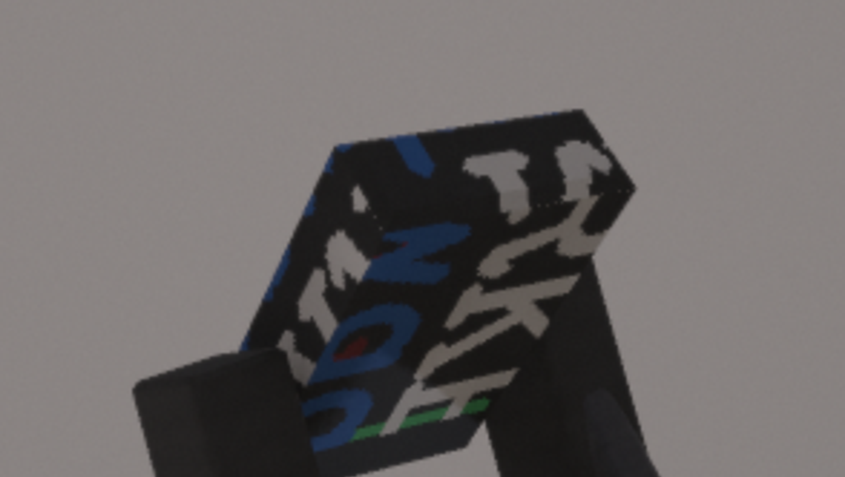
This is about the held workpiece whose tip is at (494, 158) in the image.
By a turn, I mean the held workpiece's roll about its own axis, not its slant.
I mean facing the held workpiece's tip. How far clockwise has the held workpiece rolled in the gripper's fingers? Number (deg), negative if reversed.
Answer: 7
